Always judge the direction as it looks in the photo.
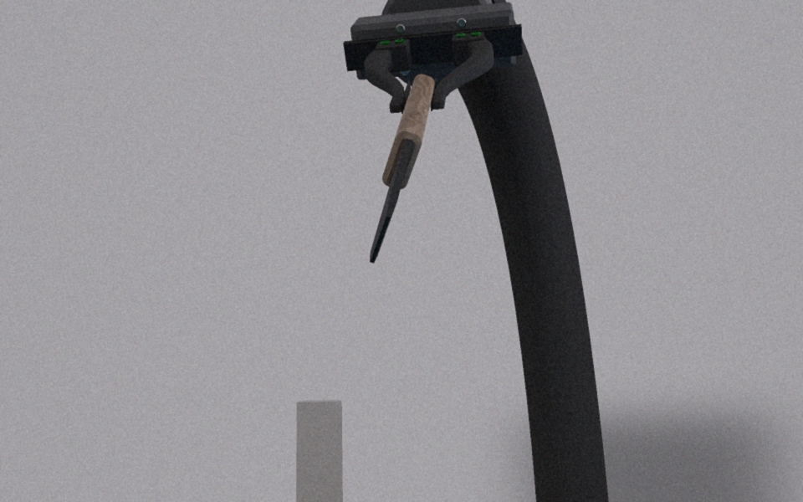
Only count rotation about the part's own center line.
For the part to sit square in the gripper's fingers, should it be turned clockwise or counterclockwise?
counterclockwise

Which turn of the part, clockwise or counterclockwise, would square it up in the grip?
counterclockwise
